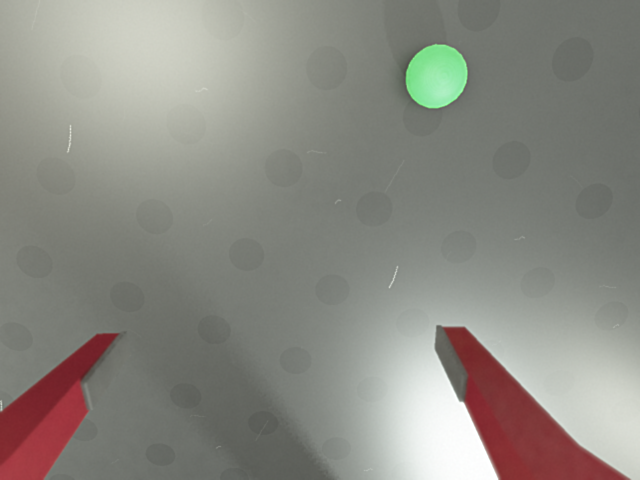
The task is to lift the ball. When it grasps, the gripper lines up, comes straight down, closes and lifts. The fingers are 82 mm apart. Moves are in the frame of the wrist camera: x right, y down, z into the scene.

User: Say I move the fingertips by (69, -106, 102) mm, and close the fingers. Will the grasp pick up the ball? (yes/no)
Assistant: yes

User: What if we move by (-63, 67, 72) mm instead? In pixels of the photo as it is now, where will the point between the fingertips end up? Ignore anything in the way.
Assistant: (152, 453)

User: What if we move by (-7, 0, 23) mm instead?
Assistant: (268, 322)
